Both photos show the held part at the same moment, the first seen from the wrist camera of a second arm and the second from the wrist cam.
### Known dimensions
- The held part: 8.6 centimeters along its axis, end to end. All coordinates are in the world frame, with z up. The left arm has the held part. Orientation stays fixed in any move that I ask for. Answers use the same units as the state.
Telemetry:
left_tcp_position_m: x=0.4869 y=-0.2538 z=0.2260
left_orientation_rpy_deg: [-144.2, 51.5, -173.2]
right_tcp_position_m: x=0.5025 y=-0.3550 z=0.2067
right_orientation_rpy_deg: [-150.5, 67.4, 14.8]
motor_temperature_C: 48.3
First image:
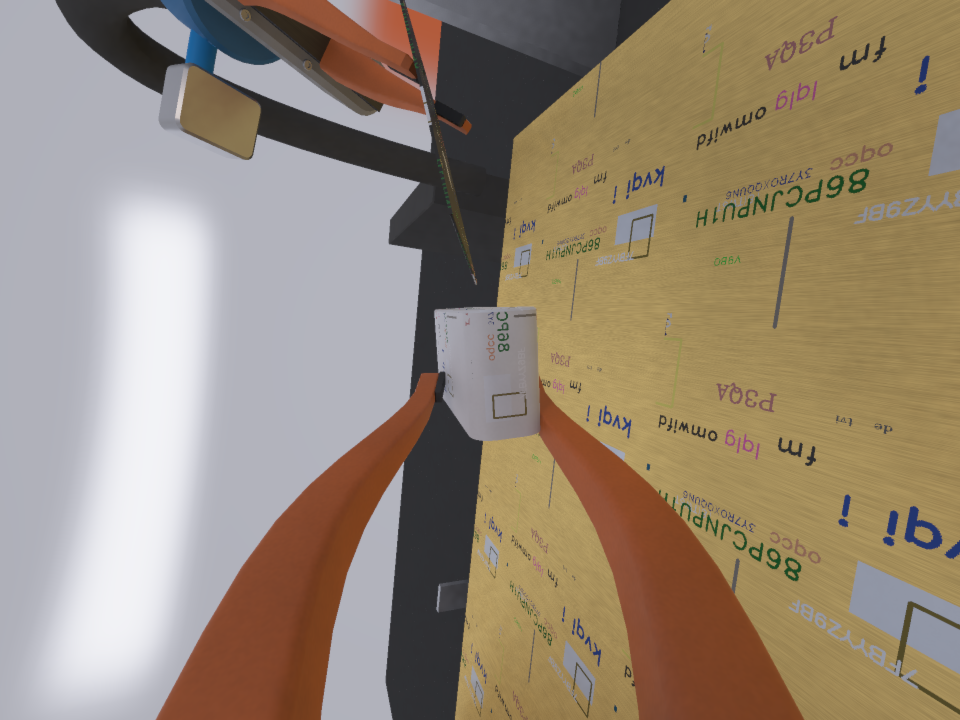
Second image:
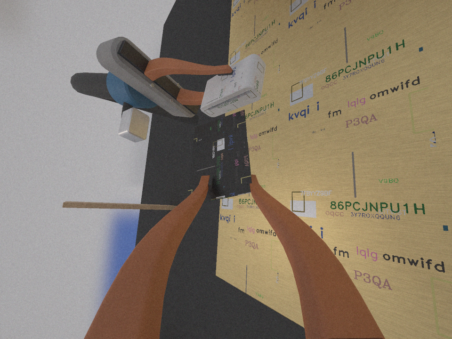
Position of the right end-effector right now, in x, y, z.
x=0.5025 y=-0.3550 z=0.2067
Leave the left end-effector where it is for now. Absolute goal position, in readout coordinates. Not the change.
x=0.4869 y=-0.2538 z=0.2260
